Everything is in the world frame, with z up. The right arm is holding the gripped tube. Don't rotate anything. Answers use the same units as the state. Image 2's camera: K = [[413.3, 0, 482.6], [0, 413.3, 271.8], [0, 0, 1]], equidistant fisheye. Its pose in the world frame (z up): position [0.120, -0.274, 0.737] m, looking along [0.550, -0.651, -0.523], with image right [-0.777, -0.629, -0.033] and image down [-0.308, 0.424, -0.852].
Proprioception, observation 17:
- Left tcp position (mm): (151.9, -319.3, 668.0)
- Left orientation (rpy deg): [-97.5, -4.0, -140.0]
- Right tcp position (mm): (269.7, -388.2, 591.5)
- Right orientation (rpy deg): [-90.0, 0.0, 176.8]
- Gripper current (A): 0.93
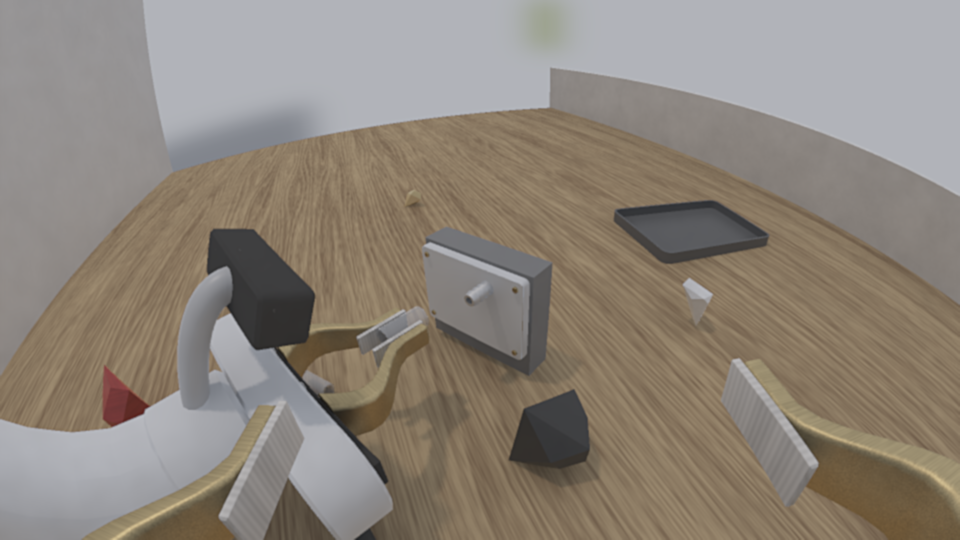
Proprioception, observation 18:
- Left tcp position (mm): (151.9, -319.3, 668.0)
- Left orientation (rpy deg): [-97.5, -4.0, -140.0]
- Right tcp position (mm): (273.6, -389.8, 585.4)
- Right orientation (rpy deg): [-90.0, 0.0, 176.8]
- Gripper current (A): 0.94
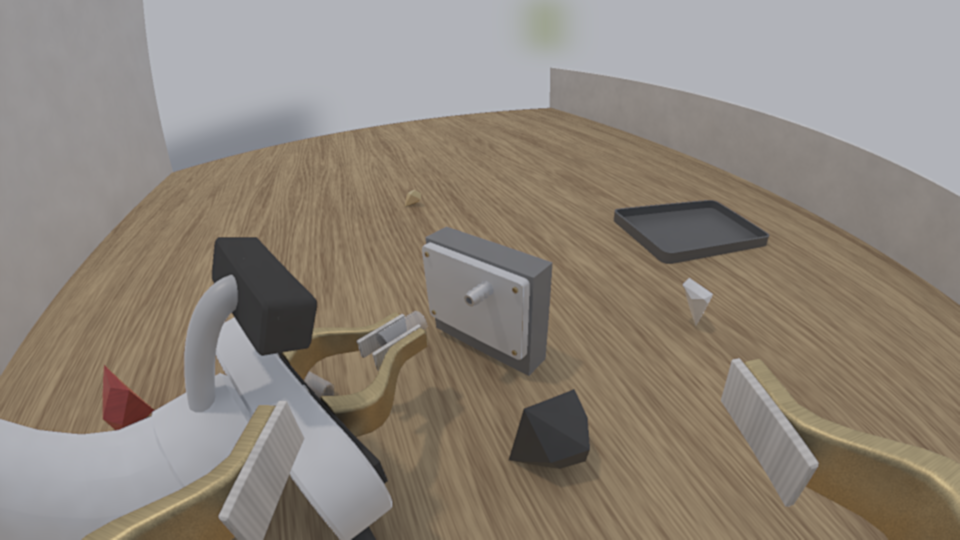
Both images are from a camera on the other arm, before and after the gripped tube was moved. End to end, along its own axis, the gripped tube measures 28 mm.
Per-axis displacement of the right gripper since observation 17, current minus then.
(3.9, -1.6, -6.1)
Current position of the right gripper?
(273.6, -389.8, 585.4)
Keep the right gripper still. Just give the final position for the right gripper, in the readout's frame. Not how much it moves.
(273.6, -389.8, 585.4)
